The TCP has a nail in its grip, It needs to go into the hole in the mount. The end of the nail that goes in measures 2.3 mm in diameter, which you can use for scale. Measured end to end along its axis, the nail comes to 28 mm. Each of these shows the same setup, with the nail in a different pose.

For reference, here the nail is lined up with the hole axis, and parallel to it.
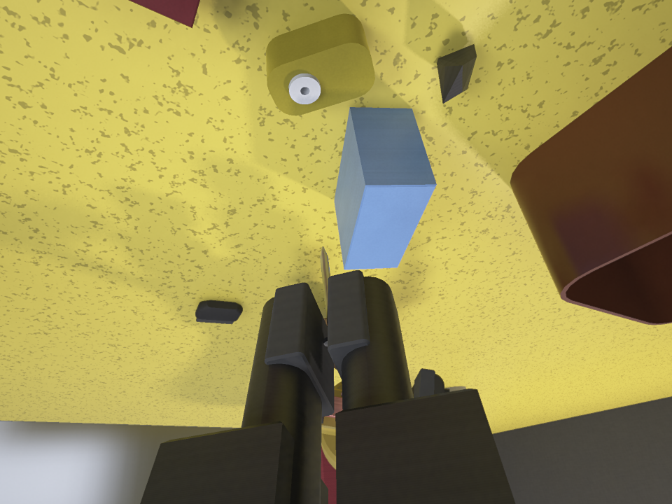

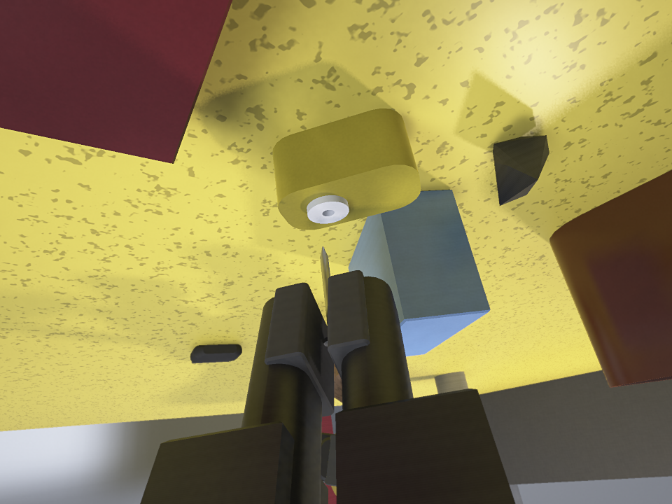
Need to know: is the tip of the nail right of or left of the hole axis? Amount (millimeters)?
Left, 3 mm
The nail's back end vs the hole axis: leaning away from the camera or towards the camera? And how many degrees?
Towards, 7.0°
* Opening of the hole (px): [328, 213]
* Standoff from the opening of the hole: 8 mm

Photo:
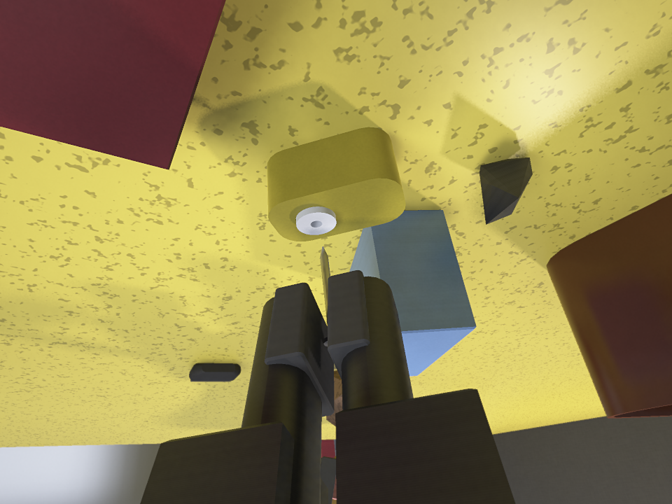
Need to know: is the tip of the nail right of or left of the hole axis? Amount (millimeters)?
Right, 1 mm
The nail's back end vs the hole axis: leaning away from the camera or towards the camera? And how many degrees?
Towards, 2.4°
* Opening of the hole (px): [316, 224]
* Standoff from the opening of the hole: 8 mm

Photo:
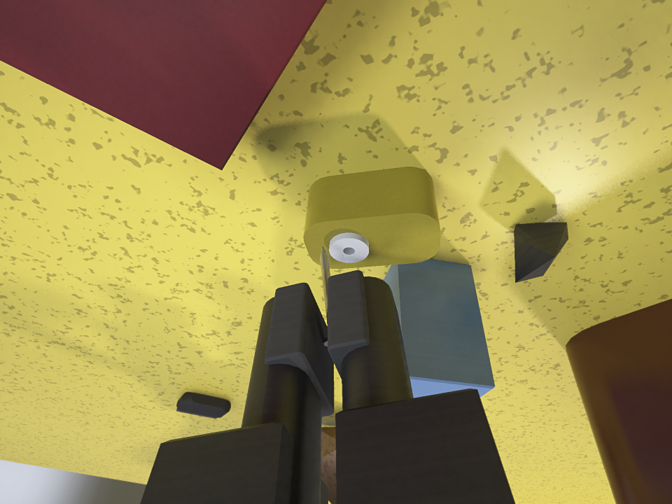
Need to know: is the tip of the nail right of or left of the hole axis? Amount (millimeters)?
Left, 8 mm
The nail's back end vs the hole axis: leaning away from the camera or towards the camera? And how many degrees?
Away, 5.7°
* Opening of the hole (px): [349, 251]
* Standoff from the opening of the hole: 3 mm

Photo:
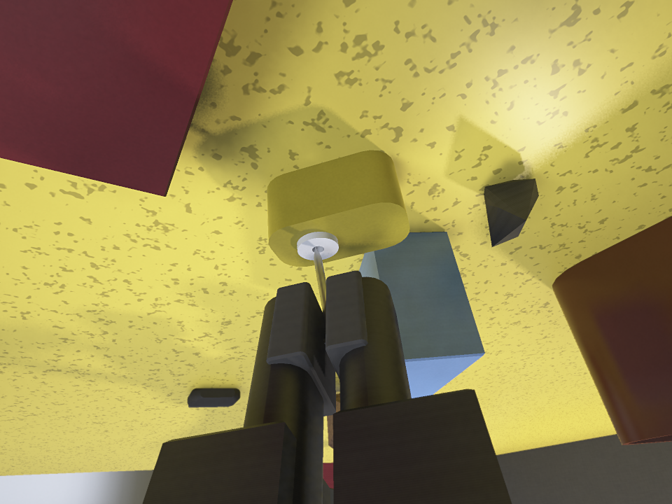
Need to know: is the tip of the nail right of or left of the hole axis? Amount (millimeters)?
Left, 1 mm
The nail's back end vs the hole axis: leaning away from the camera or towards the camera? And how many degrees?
Away, 0.7°
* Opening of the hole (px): [318, 249]
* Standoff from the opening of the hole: 0 mm

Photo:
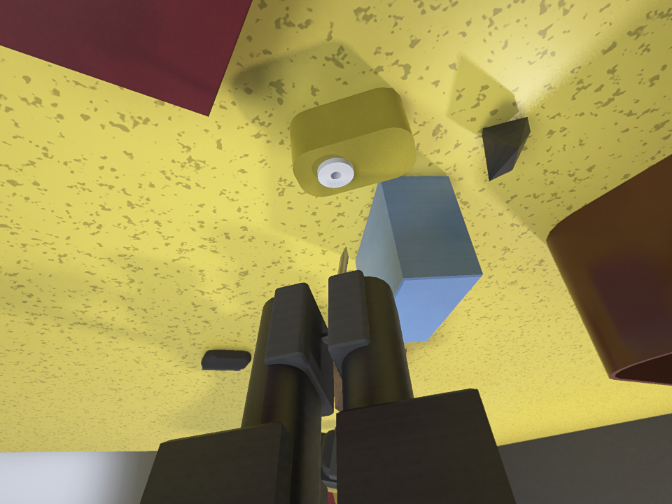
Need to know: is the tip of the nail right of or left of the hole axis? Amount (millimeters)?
0 mm
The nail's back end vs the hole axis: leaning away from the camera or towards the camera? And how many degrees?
Towards, 4.4°
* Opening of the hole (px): [335, 175]
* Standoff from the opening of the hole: 29 mm

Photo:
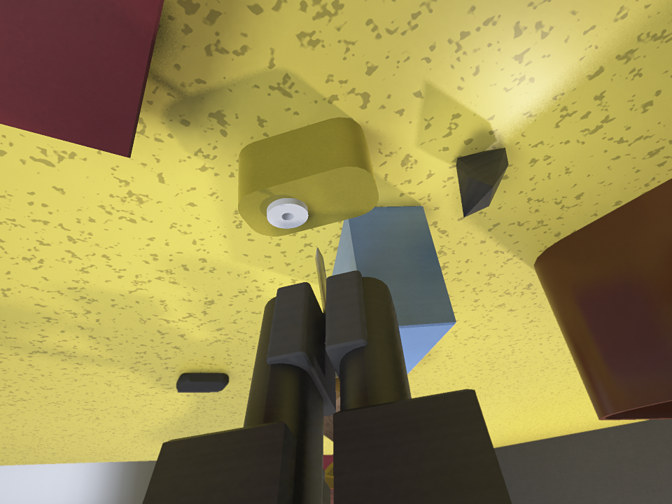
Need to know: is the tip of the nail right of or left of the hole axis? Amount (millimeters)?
Right, 8 mm
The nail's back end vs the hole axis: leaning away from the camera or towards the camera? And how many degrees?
Towards, 0.6°
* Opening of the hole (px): [287, 216]
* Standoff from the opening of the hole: 10 mm

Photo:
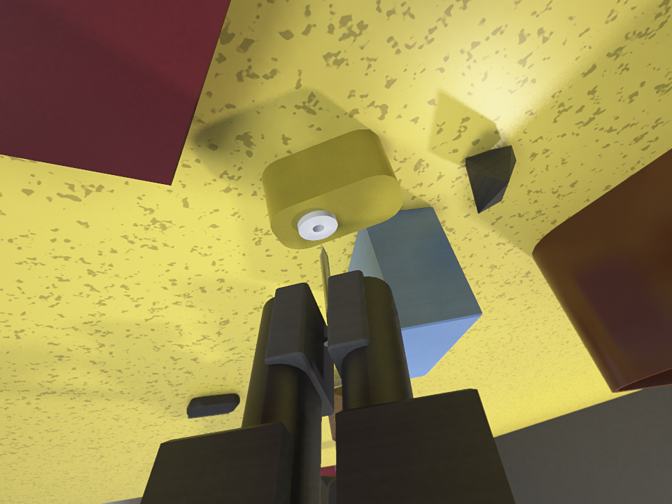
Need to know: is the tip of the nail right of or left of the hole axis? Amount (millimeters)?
0 mm
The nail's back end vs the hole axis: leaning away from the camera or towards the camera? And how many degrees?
Away, 0.1°
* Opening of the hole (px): [318, 228]
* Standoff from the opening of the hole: 8 mm
